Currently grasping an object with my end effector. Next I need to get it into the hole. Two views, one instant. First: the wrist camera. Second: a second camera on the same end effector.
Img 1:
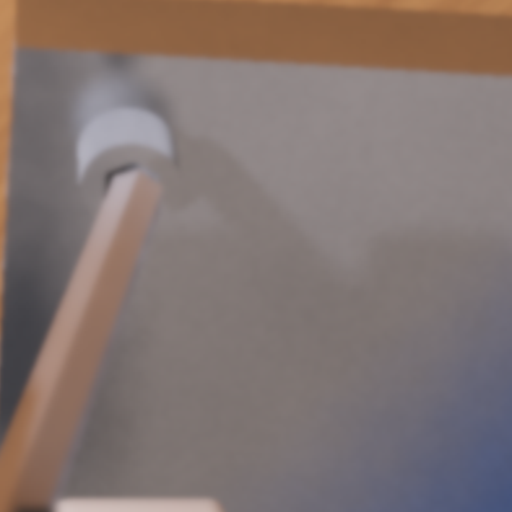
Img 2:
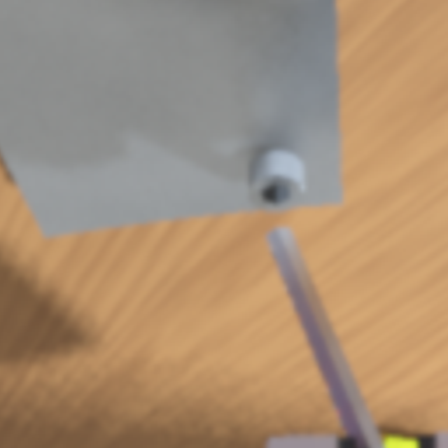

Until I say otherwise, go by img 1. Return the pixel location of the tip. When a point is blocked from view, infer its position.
(138, 191)

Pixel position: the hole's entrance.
(131, 187)

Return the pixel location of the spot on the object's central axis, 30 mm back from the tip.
(34, 464)

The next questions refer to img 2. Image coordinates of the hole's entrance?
(275, 194)

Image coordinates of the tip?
(278, 234)

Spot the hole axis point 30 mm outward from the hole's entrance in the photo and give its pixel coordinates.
(279, 357)

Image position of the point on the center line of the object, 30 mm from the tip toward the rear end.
(343, 390)

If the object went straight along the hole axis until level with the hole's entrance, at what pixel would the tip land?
(277, 208)

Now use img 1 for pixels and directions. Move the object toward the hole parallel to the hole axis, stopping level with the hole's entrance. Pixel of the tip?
(134, 152)

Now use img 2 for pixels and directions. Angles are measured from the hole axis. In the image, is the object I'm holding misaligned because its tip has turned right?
No

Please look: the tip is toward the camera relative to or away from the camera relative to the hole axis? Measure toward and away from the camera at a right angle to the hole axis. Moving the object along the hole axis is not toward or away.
Away
